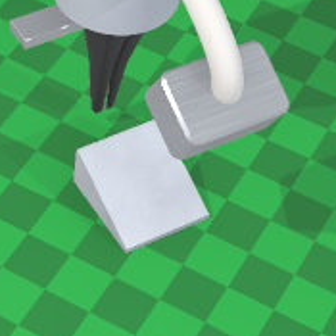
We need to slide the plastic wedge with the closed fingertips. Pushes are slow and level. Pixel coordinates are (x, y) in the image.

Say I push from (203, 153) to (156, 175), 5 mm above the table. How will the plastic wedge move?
It slides along with almost no turn.
